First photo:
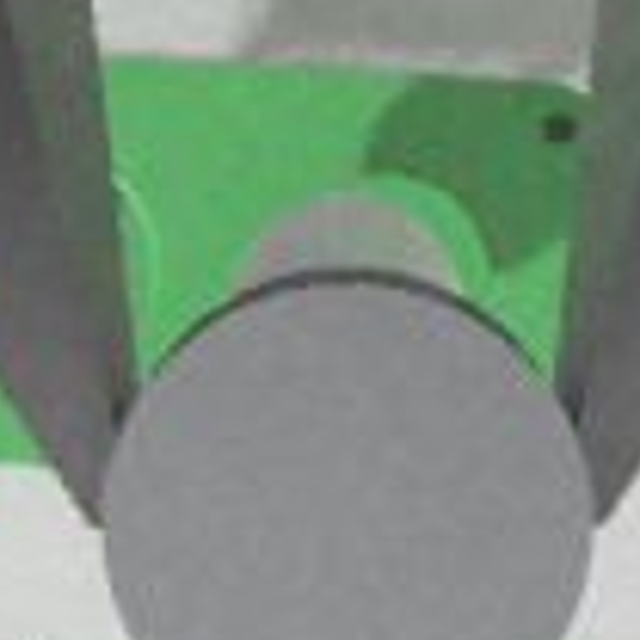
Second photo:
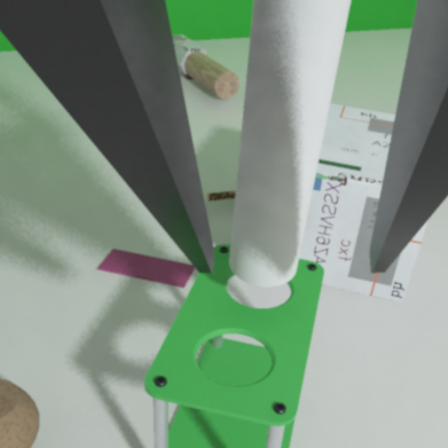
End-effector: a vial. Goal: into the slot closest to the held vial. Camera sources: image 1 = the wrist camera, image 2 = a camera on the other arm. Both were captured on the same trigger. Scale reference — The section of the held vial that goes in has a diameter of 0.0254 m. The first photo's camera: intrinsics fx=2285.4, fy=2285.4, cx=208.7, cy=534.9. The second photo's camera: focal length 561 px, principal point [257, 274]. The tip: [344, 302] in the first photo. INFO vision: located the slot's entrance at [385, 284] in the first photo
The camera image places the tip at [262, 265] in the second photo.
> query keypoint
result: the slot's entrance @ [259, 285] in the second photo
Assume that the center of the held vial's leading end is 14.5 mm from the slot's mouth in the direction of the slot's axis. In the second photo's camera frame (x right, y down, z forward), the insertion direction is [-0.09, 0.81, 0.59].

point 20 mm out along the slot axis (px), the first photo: [406, 298]
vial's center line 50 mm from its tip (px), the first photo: [345, 363]
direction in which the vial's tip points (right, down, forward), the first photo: [0.06, -0.21, 0.98]
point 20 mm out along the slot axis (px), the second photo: [264, 244]
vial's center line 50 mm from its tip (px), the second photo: [280, 147]
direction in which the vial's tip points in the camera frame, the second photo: [-0.10, 0.74, 0.67]
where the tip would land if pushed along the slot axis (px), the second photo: [259, 295]
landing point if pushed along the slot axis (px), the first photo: [332, 292]
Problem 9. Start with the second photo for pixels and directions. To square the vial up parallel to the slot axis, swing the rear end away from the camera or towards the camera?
away
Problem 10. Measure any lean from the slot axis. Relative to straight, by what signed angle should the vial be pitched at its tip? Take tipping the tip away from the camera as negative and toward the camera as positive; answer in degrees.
+6°
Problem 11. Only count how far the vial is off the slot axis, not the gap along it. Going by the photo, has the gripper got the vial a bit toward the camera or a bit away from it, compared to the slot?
A bit toward the camera, 6.5 mm.
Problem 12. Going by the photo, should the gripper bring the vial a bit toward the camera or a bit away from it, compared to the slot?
A bit away from the camera, 6.5 mm.
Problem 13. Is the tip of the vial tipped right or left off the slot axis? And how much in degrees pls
left, 1°
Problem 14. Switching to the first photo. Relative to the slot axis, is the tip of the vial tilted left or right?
right
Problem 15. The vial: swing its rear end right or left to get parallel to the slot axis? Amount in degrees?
right, 6°
